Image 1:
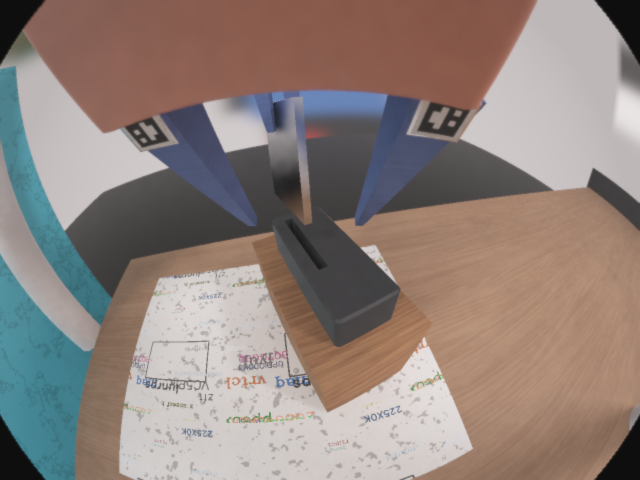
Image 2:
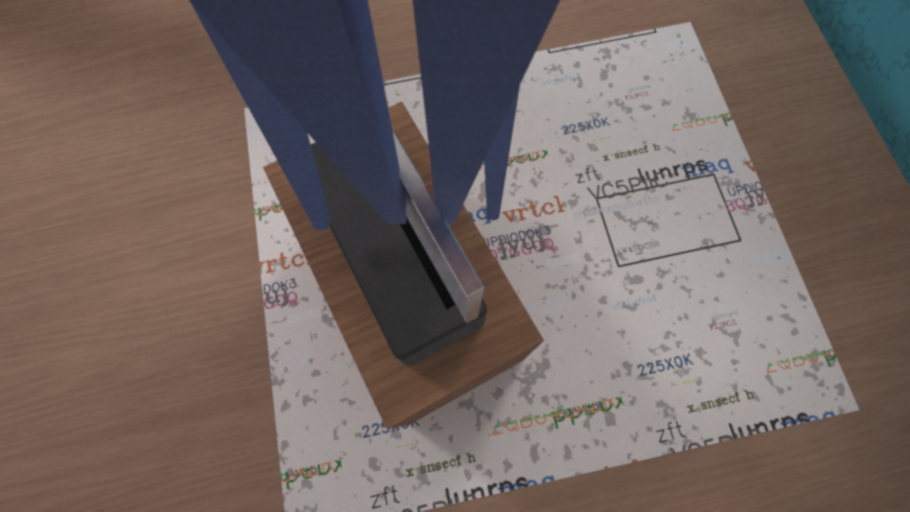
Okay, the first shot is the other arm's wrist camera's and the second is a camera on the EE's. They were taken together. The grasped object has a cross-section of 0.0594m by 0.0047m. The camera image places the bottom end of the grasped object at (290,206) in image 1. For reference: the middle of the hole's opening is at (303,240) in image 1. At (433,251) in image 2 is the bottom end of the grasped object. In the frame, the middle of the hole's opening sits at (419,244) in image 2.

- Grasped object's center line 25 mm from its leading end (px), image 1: (286,170)
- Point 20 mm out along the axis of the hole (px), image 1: (300,216)
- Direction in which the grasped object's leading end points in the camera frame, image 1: [0.05, 0.83, 0.55]
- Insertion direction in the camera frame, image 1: [0.06, 0.78, 0.62]
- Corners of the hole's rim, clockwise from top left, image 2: (381,190), (394,183), (460,302), (446,309)
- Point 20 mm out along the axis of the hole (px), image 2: (414,227)
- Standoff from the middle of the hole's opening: 21.7 mm
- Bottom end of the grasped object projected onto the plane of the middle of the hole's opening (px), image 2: (436,267)
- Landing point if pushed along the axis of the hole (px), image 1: (294,231)
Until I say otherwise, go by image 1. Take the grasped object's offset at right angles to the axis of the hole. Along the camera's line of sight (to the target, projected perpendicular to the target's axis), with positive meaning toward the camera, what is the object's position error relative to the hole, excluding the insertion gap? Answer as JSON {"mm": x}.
{"mm": -11.7}
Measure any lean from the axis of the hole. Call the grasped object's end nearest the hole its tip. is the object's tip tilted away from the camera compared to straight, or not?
no
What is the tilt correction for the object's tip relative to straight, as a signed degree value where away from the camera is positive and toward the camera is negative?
+5°
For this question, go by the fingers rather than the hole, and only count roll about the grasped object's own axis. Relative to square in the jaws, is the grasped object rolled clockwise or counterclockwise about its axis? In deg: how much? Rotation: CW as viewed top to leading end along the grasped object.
29 deg counterclockwise
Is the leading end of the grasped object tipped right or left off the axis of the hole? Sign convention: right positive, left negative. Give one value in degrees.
-1
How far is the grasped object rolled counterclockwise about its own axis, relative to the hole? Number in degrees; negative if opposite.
1
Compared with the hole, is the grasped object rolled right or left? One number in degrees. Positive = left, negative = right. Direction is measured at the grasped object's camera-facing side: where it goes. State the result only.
-1
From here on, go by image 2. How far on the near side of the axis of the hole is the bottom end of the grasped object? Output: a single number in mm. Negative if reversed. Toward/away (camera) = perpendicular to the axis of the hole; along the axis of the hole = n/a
11.9
